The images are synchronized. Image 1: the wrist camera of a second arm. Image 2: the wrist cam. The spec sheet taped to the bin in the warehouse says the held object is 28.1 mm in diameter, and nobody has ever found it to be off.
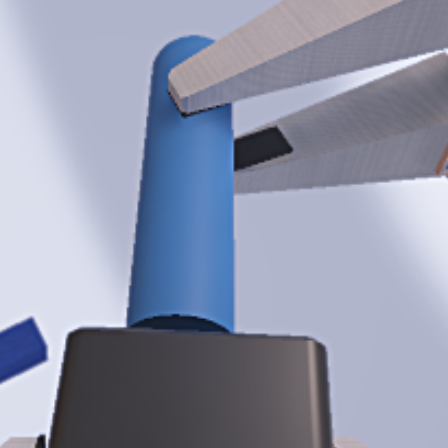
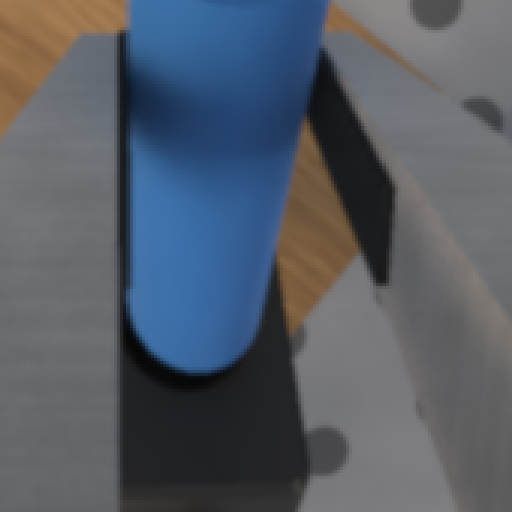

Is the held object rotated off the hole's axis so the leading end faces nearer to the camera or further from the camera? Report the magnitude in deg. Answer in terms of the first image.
2 deg nearer
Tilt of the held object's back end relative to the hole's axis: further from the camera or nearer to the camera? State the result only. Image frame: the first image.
further
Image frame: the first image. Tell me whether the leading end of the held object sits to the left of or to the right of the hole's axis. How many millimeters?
1.1 mm right
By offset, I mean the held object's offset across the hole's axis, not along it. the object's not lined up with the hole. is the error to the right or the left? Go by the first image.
to the right
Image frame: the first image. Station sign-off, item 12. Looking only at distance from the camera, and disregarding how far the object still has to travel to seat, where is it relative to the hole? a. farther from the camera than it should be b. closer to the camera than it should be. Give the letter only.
a
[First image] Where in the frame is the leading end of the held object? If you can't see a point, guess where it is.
(179, 342)
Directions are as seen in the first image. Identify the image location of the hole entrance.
(172, 368)
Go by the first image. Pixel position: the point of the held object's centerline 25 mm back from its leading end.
(182, 262)
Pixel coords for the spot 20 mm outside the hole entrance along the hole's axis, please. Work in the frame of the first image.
(177, 297)
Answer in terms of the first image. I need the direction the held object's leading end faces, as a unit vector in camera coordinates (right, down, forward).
[-0.10, 0.85, -0.51]
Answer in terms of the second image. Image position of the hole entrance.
(183, 309)
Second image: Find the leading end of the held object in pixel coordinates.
(194, 297)
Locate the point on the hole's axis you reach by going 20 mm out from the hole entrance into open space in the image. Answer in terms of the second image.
(185, 267)
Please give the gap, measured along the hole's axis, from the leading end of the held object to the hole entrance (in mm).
8.1
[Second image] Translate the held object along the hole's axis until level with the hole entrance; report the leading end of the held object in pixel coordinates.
(193, 314)
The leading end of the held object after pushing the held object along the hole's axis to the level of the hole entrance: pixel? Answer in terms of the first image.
(177, 372)
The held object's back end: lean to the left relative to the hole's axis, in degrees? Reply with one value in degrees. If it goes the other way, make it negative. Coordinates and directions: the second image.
-2
